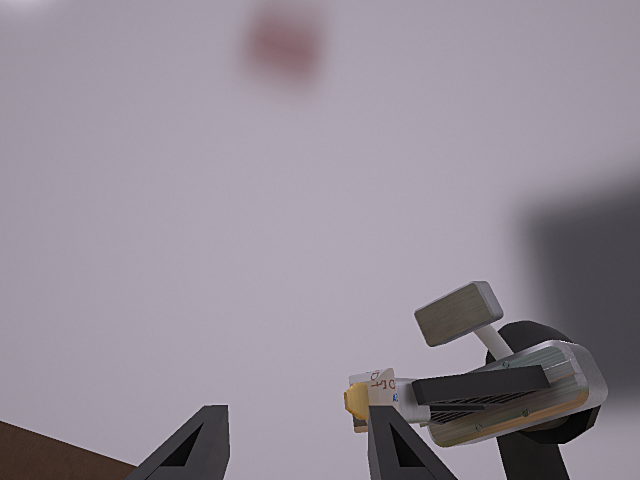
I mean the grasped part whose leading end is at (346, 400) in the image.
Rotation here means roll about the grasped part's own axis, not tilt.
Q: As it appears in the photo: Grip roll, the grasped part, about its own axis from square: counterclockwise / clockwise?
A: Clockwise

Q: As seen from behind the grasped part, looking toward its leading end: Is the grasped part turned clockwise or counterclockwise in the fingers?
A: Counterclockwise
